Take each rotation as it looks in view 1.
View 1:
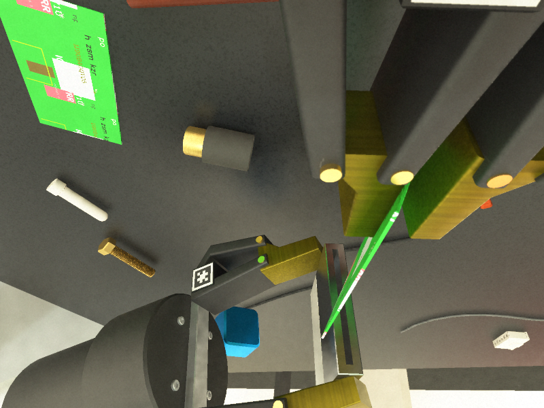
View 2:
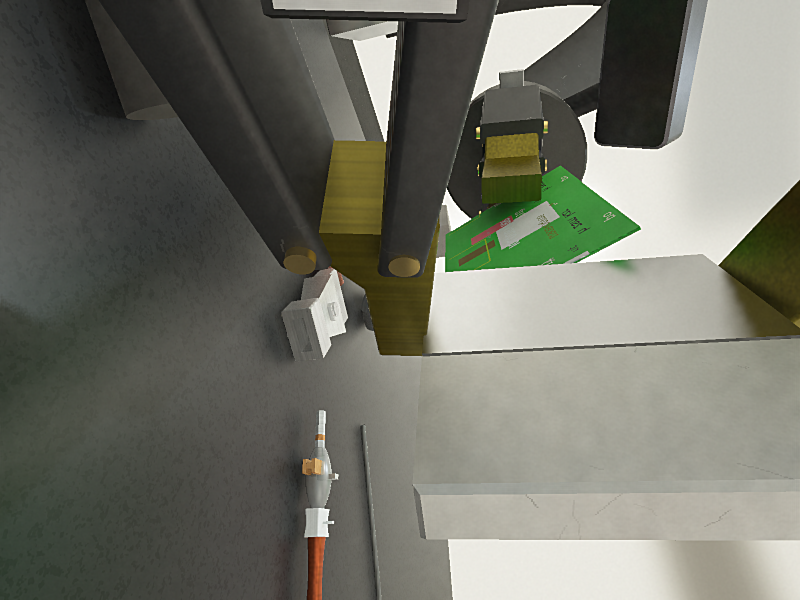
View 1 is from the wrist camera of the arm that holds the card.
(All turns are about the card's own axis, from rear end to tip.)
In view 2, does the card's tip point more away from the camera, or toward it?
toward

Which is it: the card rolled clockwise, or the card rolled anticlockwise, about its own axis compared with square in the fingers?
clockwise

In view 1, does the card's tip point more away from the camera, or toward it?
away
